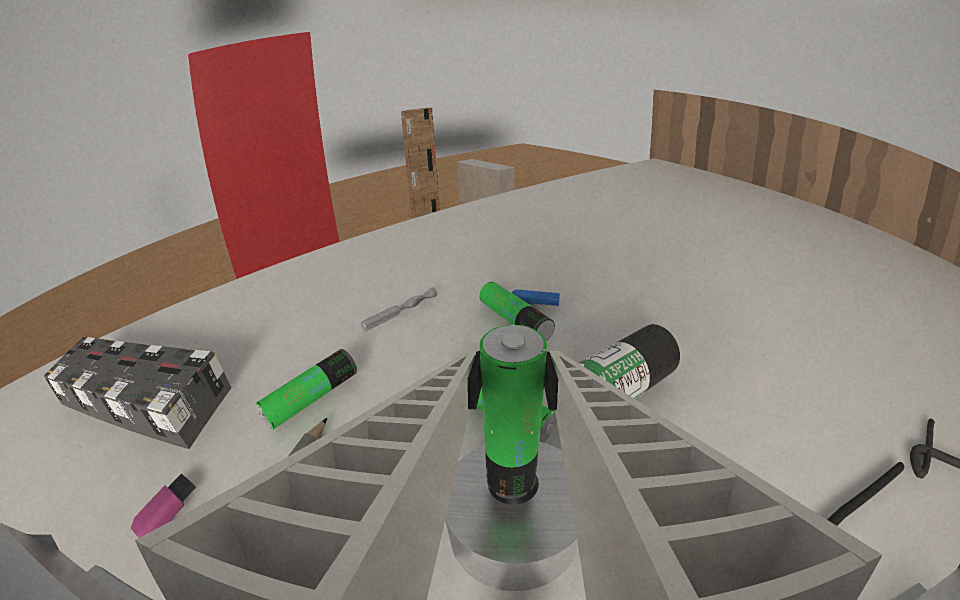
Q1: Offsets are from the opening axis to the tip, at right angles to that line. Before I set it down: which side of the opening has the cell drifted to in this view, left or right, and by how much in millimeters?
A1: Left, 0.9 millimeters

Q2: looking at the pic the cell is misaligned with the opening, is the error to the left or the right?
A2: to the left

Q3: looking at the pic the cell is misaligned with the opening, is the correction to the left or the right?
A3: to the right

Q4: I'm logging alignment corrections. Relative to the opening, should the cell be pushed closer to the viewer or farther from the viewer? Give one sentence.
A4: It should be pushed closer to the viewer.

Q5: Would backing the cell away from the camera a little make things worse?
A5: Yes

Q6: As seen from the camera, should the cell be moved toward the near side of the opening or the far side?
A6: near
